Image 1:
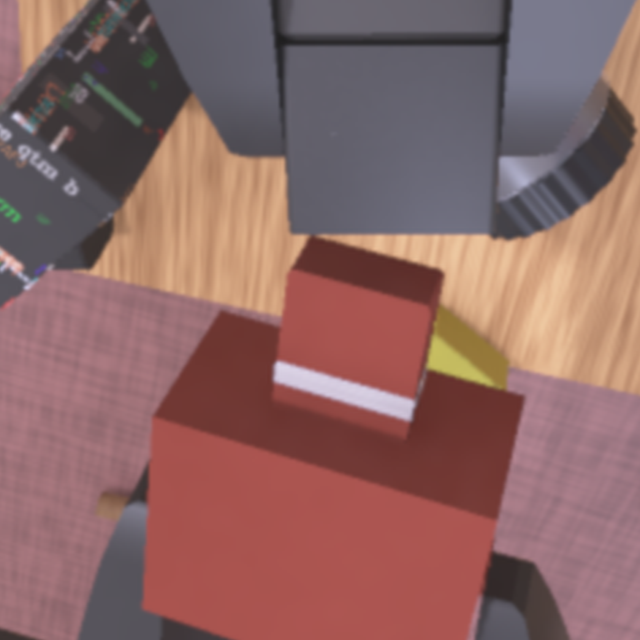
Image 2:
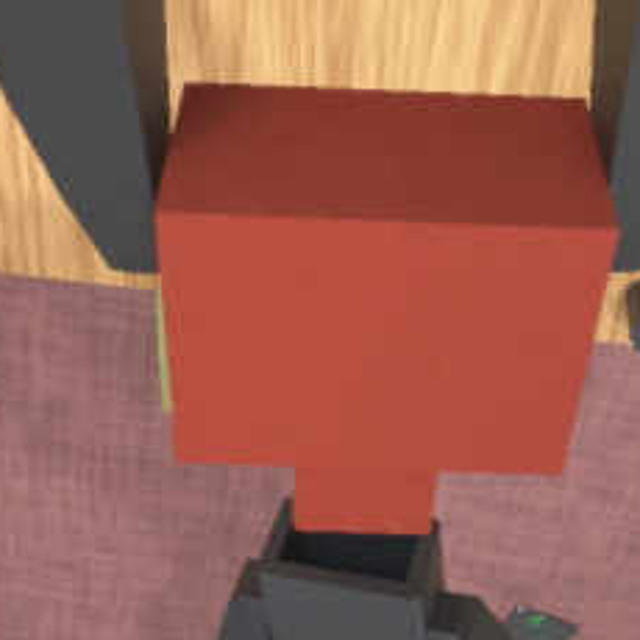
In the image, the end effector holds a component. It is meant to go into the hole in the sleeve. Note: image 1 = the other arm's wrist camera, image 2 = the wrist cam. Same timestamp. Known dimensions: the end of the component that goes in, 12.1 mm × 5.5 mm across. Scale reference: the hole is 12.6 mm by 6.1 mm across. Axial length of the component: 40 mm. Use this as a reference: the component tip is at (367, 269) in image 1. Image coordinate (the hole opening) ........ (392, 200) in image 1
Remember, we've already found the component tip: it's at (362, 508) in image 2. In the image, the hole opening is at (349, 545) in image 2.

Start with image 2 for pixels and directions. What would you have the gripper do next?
Swing the component's back end 7 degrees to the left and 4 degrees away from the viewer, pivoting on its leading end. Twist it 15 degrees clockwise, as seen from its back end. Shift the component 1.7 mm to the left and 1.2 mm away from the viewer. Then slide it straight in.
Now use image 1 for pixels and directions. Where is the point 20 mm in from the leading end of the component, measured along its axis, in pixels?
(340, 446)
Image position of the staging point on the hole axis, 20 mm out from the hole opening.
(392, 389)
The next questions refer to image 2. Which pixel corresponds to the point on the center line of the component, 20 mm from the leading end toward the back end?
(372, 352)
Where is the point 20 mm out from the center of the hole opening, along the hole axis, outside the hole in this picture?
(326, 393)
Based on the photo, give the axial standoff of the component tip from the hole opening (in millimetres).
6.4
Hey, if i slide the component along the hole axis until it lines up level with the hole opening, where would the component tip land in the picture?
(368, 553)
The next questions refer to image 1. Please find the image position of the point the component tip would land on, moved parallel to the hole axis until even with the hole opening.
(366, 204)
